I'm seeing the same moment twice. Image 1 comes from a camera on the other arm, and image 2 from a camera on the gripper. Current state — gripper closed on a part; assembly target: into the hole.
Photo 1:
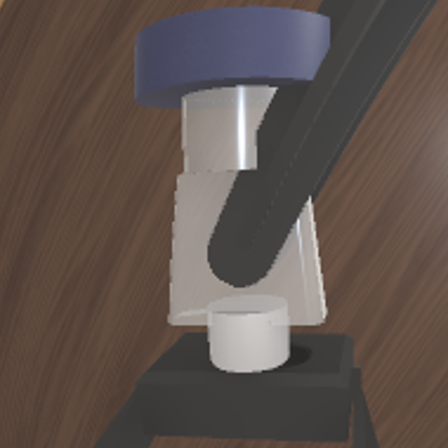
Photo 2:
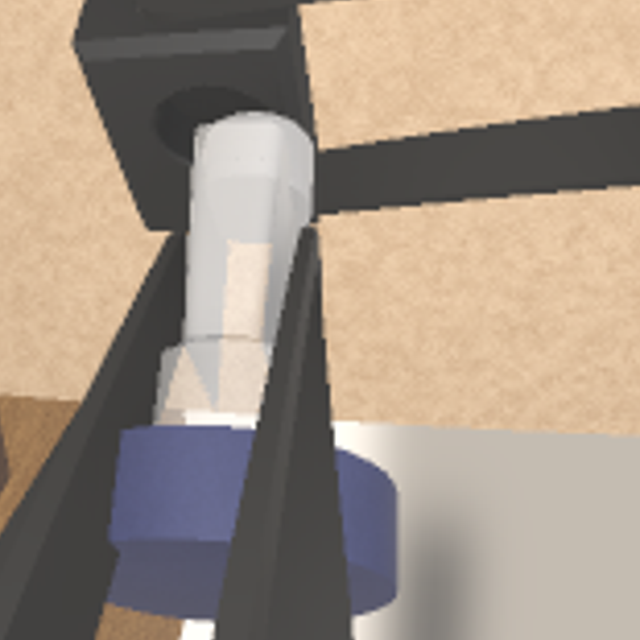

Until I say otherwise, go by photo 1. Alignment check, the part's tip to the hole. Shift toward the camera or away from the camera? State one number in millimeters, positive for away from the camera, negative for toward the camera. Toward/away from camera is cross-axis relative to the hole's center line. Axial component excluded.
6.4
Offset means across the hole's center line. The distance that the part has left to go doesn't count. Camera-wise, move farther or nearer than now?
Farther
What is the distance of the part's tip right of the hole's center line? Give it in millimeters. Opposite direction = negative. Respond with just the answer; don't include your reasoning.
-4.7
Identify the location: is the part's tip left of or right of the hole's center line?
Left
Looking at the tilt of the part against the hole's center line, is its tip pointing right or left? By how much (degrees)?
0 deg
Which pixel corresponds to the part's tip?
x=250, y=358
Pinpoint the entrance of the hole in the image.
x=269, y=354
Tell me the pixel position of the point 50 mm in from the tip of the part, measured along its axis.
x=241, y=139
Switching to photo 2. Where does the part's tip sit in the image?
x=259, y=147
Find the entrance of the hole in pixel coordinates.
x=214, y=130
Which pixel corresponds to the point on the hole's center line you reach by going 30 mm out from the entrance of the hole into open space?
x=193, y=283
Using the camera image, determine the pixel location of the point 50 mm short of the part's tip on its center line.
x=233, y=426
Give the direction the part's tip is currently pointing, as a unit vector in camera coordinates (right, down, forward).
[0.00, -0.86, 0.52]
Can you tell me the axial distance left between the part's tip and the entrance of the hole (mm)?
1.4 mm
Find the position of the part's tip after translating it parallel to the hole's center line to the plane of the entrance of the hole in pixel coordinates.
x=260, y=141
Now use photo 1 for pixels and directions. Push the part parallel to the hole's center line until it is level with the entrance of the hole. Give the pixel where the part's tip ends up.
x=250, y=364
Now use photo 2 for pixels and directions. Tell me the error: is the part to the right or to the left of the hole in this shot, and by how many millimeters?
To the right, 7.8 millimeters
